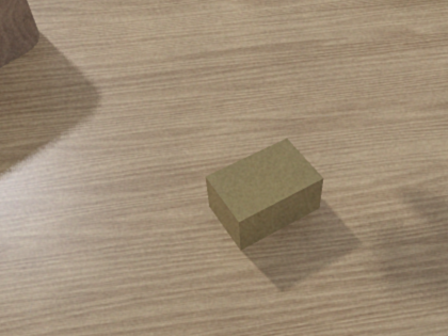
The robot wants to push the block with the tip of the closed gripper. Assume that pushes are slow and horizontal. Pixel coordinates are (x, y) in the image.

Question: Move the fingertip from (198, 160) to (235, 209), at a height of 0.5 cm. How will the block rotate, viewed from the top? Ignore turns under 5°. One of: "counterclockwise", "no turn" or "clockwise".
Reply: counterclockwise
